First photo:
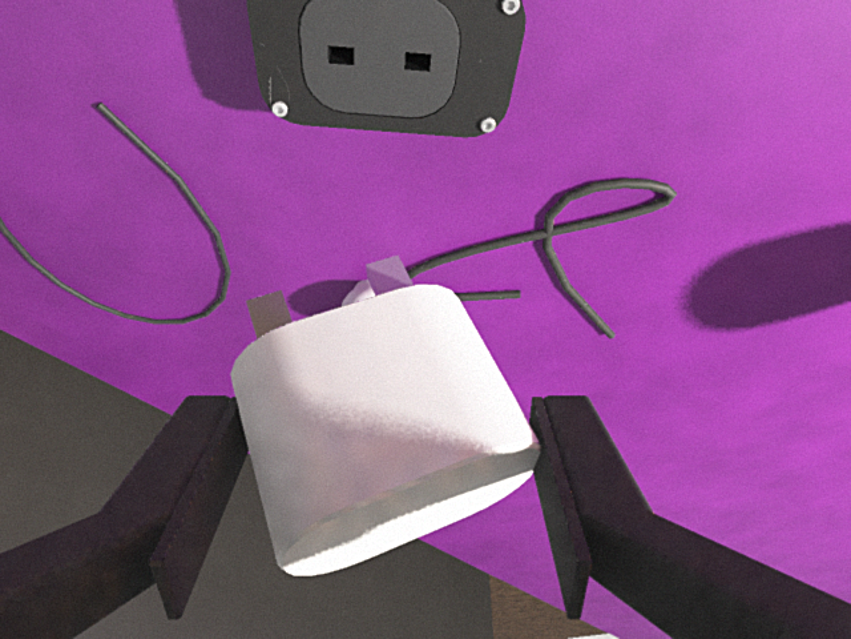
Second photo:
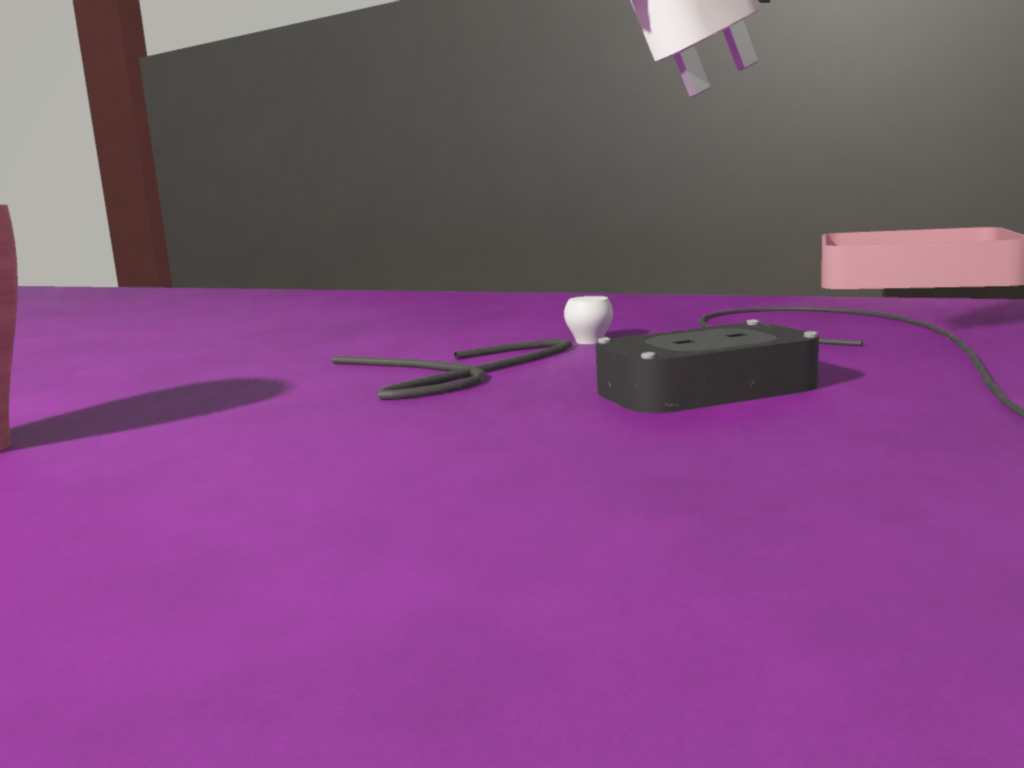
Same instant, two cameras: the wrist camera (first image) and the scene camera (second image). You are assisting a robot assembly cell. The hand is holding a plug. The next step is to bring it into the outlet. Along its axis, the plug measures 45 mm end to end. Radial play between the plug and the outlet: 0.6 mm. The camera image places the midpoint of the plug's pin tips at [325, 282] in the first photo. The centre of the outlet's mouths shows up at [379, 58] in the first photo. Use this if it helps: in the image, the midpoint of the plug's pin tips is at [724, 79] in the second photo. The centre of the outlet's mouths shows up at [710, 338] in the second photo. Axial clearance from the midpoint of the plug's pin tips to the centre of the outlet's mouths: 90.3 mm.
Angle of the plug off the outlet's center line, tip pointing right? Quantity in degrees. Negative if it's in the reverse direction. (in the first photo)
-23.0
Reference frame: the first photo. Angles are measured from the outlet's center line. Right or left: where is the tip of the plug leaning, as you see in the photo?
left
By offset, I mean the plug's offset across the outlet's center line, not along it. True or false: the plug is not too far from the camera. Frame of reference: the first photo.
True
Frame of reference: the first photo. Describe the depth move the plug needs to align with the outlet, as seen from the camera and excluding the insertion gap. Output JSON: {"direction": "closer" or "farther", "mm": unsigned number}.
{"direction": "farther", "mm": 2}
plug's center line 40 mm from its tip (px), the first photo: [405, 480]
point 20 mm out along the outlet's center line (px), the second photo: [709, 284]
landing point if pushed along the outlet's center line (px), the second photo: [726, 337]
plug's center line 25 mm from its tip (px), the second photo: [697, 8]
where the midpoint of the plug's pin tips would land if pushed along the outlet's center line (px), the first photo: [360, 48]
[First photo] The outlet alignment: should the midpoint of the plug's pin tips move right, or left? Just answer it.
right
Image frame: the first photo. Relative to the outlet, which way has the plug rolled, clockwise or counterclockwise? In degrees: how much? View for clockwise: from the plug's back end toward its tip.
counterclockwise, 4.8°
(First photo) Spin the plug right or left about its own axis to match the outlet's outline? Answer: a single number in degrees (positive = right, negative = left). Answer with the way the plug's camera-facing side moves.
4.8
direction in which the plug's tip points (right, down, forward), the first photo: [-0.38, -0.75, 0.53]
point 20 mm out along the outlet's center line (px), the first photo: [375, 95]
